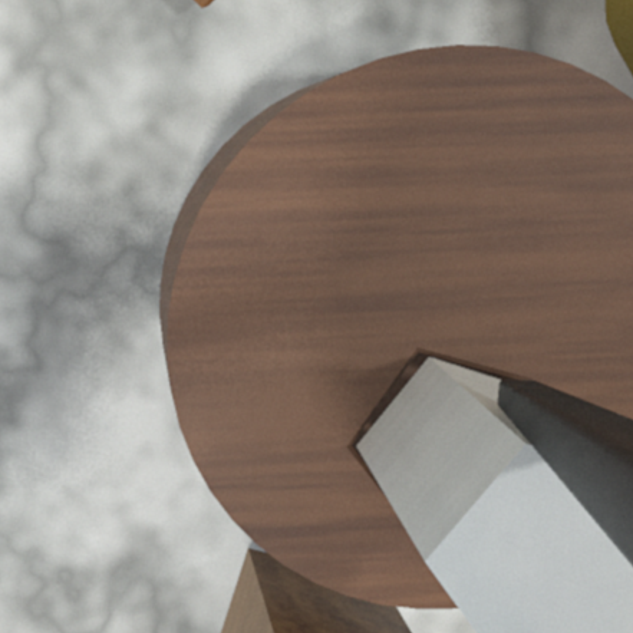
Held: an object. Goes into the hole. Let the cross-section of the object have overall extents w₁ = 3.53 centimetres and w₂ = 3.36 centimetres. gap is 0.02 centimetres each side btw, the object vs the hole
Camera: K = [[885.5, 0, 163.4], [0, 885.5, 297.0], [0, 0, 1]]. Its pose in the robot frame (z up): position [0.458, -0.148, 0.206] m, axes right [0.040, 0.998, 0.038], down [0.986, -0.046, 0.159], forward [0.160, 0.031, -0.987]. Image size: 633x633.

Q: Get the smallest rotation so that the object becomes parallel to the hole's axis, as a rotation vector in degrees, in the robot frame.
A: [-2, -2, 0]
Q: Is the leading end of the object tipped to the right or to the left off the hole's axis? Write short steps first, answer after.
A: Leading end at [453, 446]
30 mm back along its center line: [515, 515]
If it were straight, that would be at [521, 507]
The difference has a component of 6.3 px to the left
At about 6.23 px/mm, that's 6.3 / 6.23 = 1.0 mm
Its rear end leans asin(1.0 / 30) = 2° that way, so its leading end points to the right
Answer: right
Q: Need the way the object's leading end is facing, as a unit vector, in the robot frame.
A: [-0.04, 0.04, -1.00]
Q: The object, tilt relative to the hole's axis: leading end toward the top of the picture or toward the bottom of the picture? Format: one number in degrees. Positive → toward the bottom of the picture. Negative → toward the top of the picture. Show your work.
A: Leading end at [453, 446]
30 mm back along its center line: [515, 515]
If it were straight, that would be at [521, 507]
The difference has a component of 7.9 px toward the bottom of the picture
At about 6.02 px/mm, that's 7.9 / 6.02 = 1.3 mm
Its rear end leans asin(1.3 / 30) = 2° that way, so its leading end points toward the top of the picture
Answer: -2
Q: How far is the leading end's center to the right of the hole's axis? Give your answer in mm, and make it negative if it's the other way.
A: 0.0
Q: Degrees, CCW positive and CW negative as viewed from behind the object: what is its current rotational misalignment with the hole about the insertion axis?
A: -2°
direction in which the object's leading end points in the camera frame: [0.00, -0.20, 0.98]
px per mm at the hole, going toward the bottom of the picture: 5.0
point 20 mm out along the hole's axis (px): [490, 478]
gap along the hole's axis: 2.6 mm
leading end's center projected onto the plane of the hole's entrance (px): [448, 441]
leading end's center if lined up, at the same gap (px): [453, 445]
